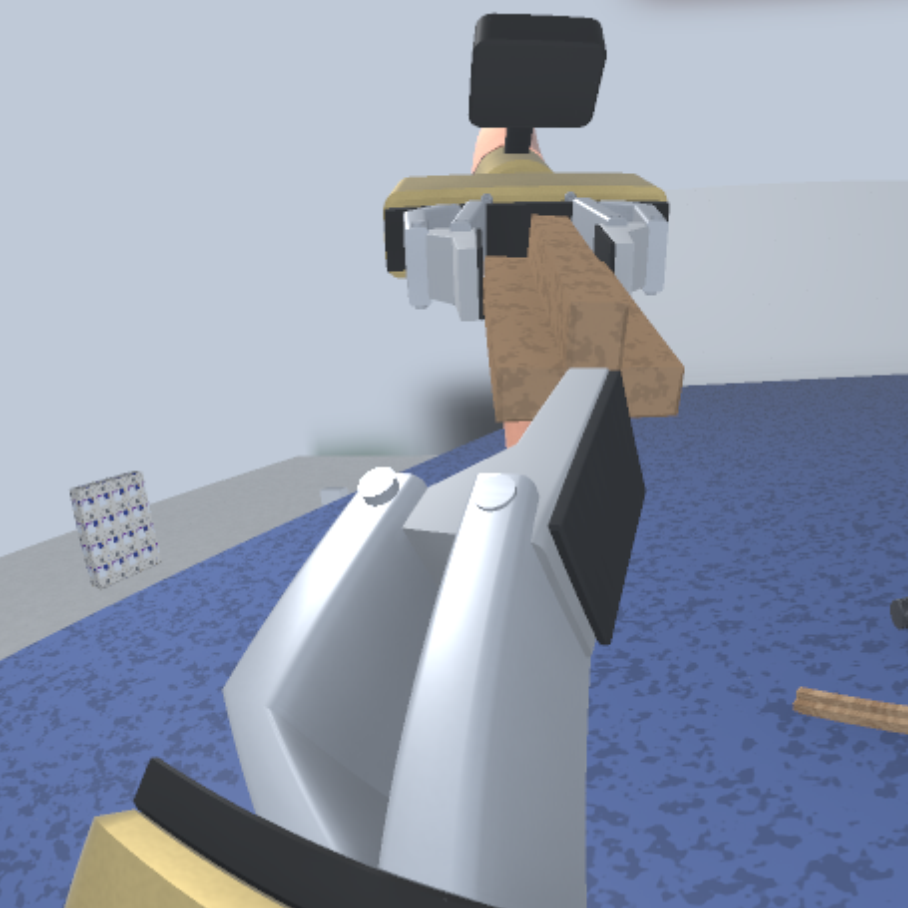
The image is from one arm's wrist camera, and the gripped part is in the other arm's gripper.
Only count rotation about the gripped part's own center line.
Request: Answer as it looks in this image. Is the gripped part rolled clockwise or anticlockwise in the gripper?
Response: Clockwise
